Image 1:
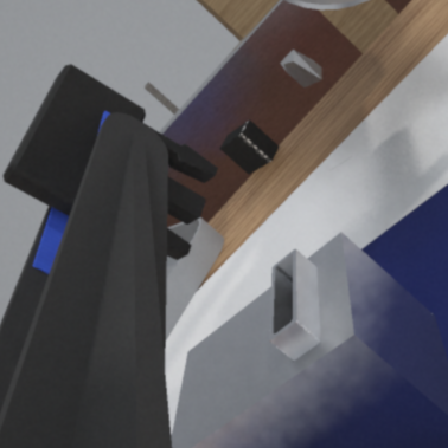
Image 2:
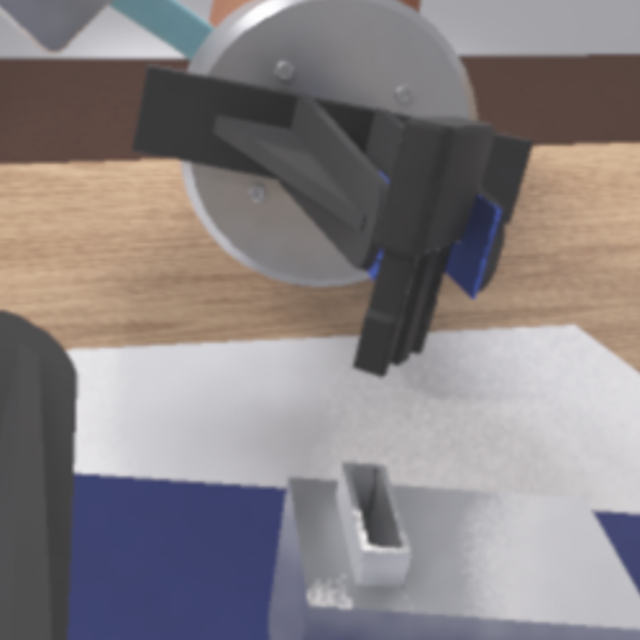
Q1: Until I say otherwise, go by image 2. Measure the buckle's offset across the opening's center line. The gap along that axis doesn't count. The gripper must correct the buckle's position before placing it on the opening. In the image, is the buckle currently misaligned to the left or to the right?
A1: To the left

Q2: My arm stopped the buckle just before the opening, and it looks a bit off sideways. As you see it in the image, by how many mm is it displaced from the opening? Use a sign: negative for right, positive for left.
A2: +2.2 mm

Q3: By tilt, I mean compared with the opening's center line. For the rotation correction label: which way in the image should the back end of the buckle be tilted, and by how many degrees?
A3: Left, 5°

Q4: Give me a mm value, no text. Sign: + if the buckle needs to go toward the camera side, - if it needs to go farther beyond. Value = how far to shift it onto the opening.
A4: 0.9

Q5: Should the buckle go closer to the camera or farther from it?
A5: Closer

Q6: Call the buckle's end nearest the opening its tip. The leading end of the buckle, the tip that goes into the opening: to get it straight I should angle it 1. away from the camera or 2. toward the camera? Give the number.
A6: 1

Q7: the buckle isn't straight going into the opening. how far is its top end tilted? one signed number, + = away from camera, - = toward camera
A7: +10°
